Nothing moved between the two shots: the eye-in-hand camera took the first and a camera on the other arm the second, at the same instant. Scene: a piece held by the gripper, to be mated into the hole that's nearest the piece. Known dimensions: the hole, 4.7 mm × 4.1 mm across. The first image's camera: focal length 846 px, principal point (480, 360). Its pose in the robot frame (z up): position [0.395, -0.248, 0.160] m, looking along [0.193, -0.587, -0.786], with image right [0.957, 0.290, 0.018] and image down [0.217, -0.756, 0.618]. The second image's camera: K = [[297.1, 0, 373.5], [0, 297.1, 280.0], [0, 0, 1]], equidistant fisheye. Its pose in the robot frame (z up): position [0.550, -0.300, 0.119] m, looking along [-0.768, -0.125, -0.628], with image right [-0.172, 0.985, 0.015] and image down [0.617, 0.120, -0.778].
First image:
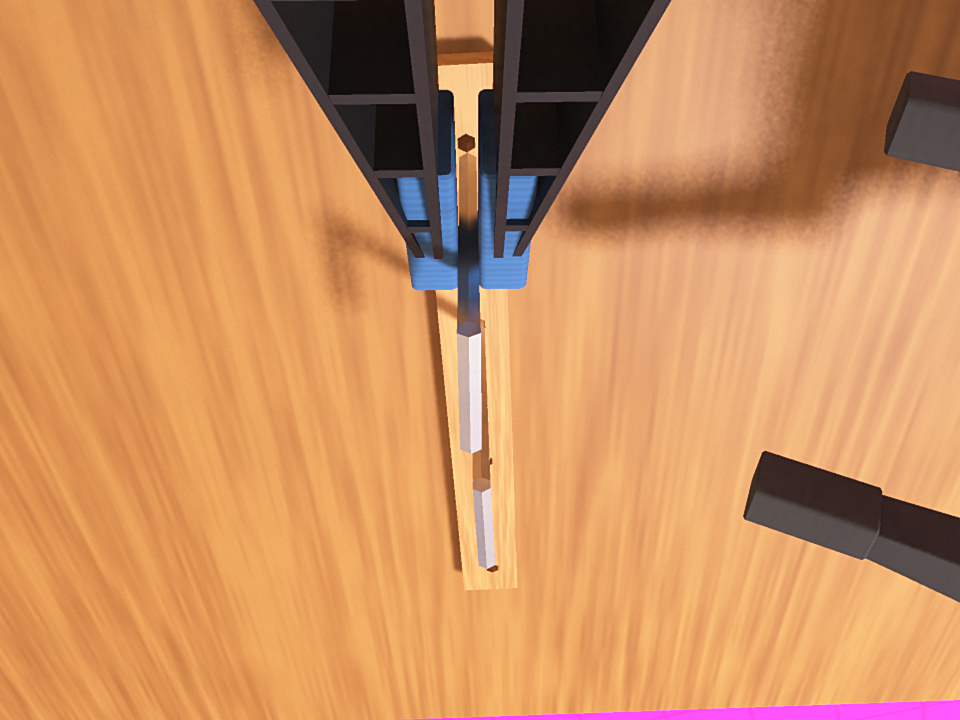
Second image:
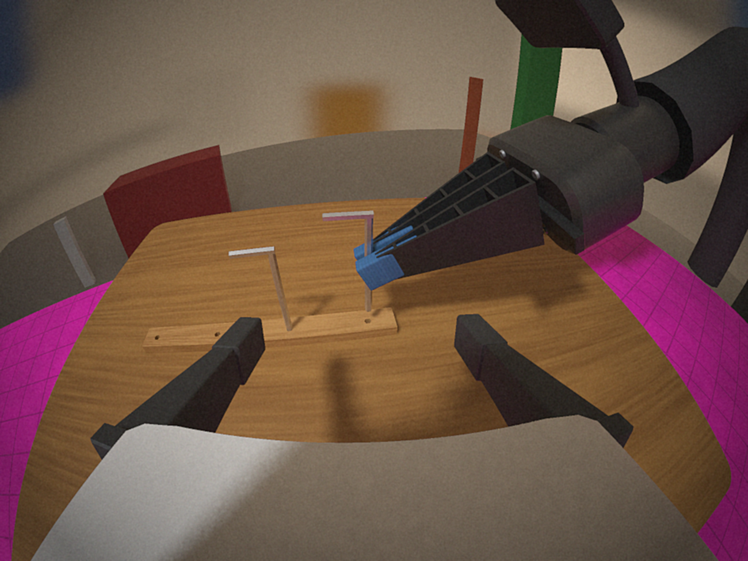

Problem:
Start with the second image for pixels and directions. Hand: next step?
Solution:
Twist the piece 2° counterclockwise, as seen from its back end. Then slide it straight in.
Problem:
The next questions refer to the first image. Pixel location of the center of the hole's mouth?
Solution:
(466, 143)
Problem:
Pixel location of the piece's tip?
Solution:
(467, 161)
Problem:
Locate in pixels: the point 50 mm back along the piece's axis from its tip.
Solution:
(468, 286)
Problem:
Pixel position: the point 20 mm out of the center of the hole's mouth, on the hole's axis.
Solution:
(466, 182)
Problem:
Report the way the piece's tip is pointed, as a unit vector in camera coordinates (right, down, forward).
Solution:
[-0.01, -0.62, 0.79]
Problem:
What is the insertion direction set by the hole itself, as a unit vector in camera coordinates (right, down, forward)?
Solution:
[-0.02, -0.62, 0.79]
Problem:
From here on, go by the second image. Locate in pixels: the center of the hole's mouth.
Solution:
(367, 321)
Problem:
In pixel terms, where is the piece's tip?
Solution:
(368, 309)
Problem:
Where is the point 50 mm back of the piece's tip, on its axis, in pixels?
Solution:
(368, 241)
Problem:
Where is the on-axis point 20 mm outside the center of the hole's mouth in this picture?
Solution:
(367, 298)
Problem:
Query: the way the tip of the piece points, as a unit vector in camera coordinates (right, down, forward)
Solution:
[-0.01, 0.78, 0.62]
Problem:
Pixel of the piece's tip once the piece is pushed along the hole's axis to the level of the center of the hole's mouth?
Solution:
(368, 321)
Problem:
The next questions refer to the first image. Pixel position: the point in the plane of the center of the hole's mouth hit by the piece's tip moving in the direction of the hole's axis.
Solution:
(467, 141)
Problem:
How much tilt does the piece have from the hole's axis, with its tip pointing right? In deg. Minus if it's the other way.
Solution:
0
